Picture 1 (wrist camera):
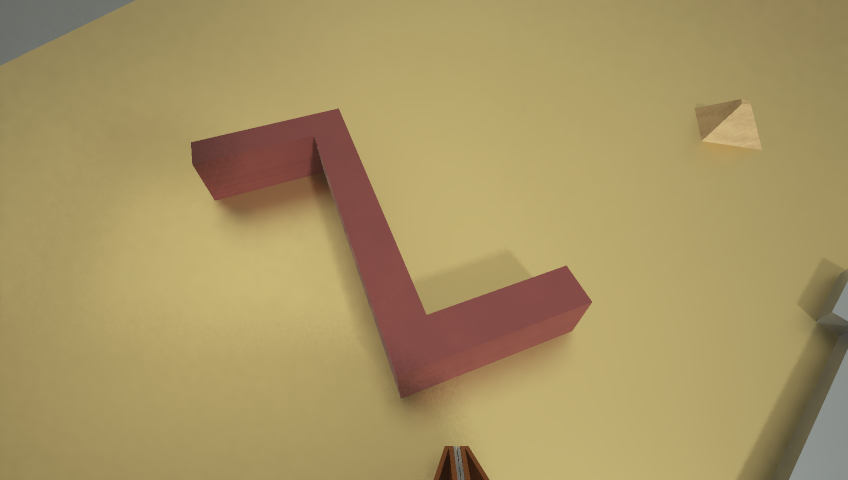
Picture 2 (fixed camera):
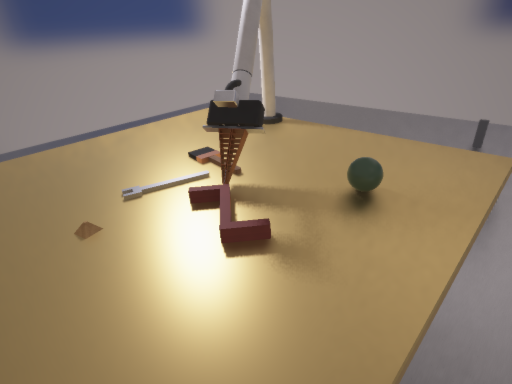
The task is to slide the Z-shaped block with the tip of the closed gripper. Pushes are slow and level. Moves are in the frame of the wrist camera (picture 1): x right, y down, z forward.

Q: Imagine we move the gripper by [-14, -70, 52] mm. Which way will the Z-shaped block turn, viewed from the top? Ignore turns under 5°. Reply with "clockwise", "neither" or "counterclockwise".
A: counterclockwise

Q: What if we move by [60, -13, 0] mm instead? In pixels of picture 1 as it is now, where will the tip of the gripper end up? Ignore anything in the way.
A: [635, 426]

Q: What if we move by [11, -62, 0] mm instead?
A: [490, 283]
